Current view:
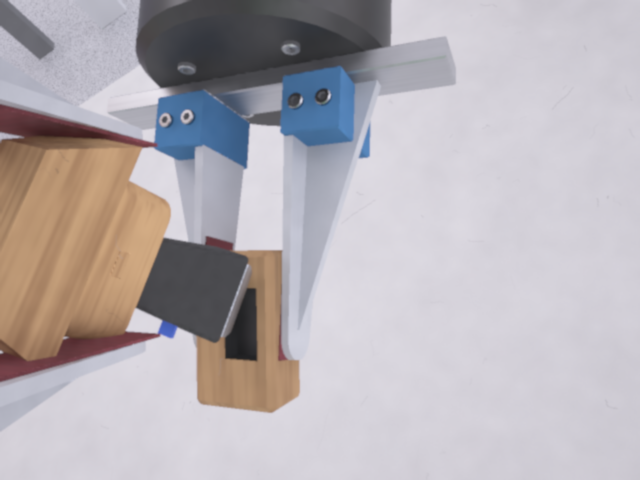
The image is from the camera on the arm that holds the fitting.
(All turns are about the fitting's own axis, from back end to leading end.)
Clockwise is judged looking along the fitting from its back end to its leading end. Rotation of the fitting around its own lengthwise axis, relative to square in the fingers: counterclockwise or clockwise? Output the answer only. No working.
clockwise
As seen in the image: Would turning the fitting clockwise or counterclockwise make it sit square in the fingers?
counterclockwise
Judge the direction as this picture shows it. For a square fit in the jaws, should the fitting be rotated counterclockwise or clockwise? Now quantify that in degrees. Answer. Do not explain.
counterclockwise, 15°
